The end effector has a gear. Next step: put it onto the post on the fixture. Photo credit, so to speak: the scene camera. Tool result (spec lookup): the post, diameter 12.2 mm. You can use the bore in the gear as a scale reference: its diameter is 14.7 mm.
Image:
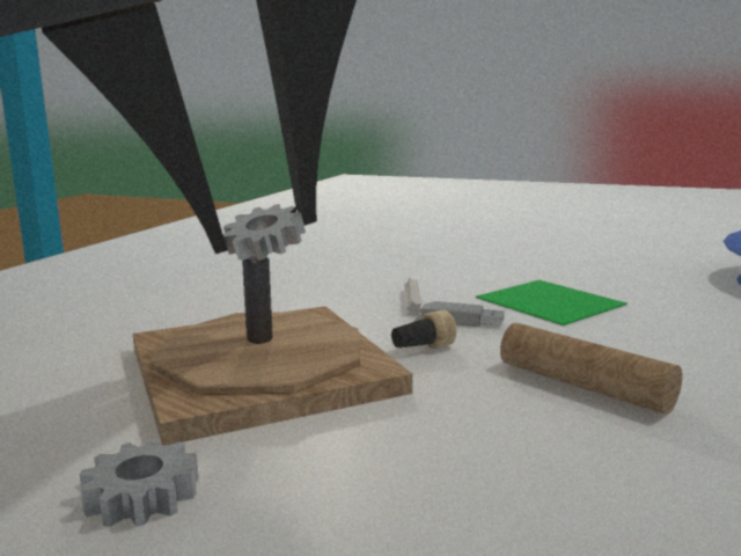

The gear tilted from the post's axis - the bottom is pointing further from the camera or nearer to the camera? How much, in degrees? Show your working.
If it were straight, the gear would be seen about 78° from end-on
It's seen about 65° from end-on
Its top leans 78 - 65 = 13° nearer to the camera, so its bottom points further from the camera
Answer: further, 13°

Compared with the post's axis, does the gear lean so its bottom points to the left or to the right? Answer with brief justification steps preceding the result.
Bottom at (266, 240)
10 mm back along its center line: (261, 220)
If it were straight, that would be at (265, 218)
The difference has a component of 4.8 px to the left
At about 2.29 px/mm, that's 4.8 / 2.29 = 2.1 mm
Its top leans asin(2.1 / 10) = 12° that way, so its bottom points to the right
Answer: right

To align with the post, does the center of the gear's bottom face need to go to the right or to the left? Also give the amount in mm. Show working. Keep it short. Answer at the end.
Bottom at (266, 240), post at (255, 257)
Gap along the axis ≈ 7.4 mm
Pushed straight on, it lands at (267, 256)
Its miss has a component of 11.9 px to the right
Scale that way ≈ 2.25 px/mm
Offset = 11.9 / 2.25 = 5.3 mm
Answer: left, 5.3 mm

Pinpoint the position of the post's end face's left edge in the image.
(244, 257)

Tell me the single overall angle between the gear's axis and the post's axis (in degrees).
18°
